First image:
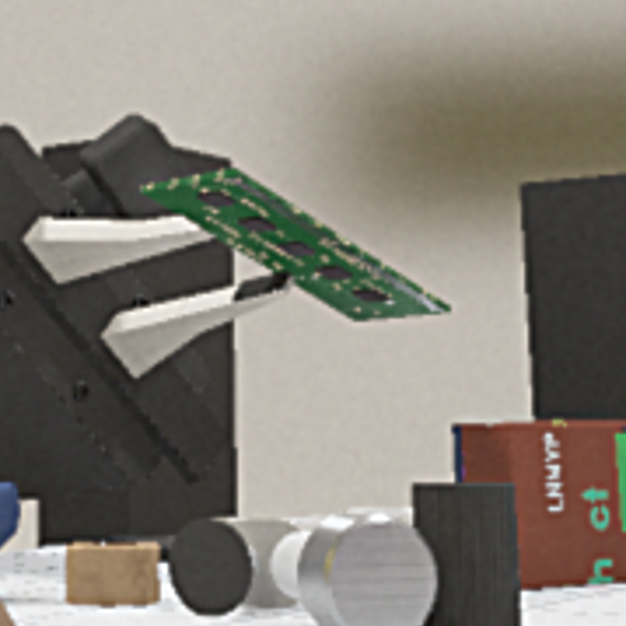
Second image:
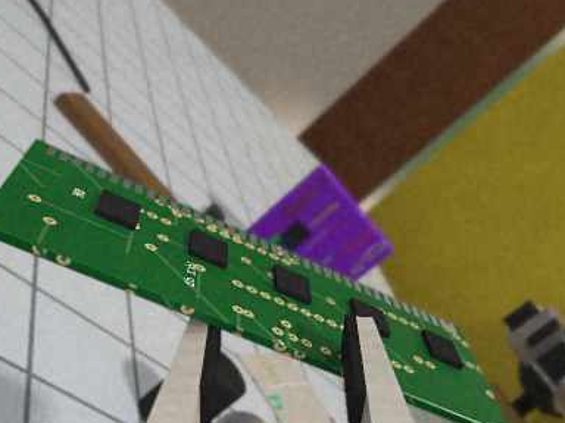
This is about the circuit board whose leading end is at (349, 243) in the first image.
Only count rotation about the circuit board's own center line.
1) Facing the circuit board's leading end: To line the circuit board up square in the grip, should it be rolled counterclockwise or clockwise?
Clockwise

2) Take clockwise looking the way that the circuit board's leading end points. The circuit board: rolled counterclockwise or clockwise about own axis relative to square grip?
Clockwise

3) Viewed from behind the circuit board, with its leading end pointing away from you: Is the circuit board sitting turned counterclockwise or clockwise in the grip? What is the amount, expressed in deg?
Clockwise, 24°

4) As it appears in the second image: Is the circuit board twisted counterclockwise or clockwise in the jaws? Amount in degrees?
Clockwise, 24°
